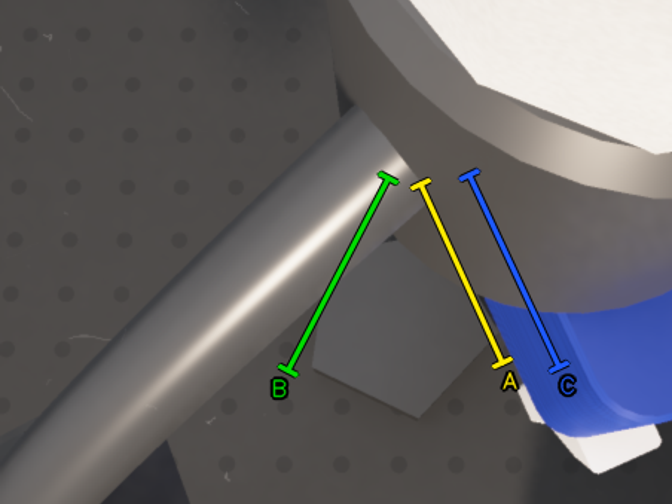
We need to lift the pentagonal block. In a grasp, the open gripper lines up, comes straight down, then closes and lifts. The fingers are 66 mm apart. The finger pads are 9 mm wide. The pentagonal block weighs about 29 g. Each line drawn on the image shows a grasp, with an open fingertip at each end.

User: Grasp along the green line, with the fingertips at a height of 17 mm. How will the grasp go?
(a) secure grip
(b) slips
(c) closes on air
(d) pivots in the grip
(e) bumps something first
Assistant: c
